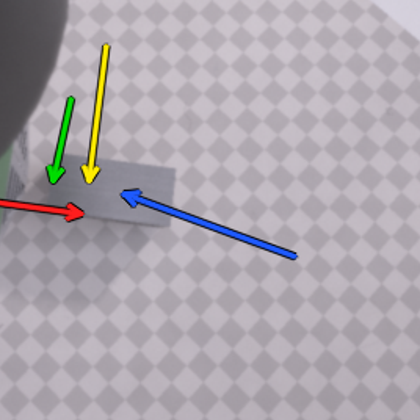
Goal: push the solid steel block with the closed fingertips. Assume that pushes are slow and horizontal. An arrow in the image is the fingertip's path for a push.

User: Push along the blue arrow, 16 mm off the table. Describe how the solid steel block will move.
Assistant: It slides along with almost no turn.
